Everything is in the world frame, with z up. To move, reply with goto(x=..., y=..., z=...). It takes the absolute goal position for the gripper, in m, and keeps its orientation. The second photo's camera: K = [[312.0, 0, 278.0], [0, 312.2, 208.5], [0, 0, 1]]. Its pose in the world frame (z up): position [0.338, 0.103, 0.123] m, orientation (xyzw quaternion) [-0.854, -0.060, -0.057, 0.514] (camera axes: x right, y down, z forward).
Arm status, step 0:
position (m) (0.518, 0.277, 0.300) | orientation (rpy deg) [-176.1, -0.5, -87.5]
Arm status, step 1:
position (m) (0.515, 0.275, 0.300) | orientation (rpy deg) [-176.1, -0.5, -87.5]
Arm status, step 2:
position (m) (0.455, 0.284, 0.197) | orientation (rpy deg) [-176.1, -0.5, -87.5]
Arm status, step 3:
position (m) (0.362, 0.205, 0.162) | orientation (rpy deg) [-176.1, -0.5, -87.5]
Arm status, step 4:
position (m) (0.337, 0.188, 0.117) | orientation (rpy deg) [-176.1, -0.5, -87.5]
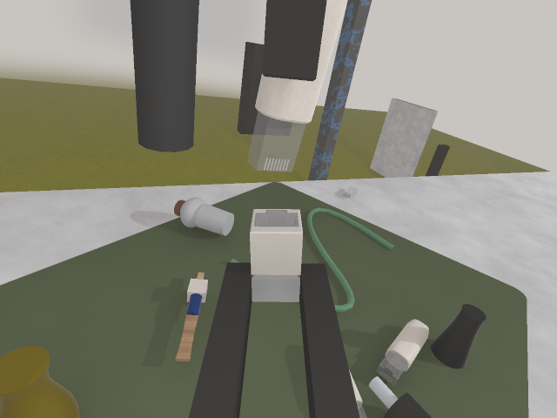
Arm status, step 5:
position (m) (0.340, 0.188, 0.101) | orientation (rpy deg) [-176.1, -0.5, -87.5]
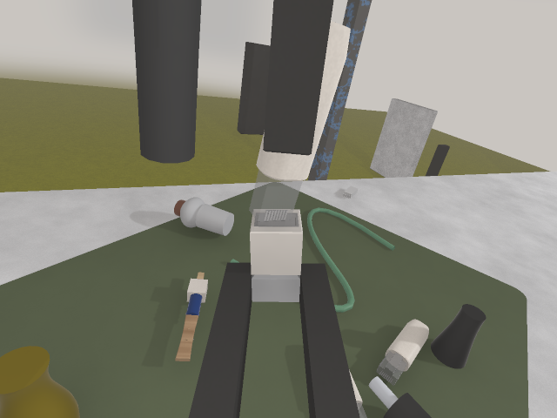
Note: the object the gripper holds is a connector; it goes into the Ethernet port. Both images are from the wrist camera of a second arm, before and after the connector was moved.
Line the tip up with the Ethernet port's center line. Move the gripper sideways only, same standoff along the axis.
goto(x=0.342, y=0.189, z=0.101)
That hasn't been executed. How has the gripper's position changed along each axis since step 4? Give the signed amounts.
(0.003, 0.000, -0.016)
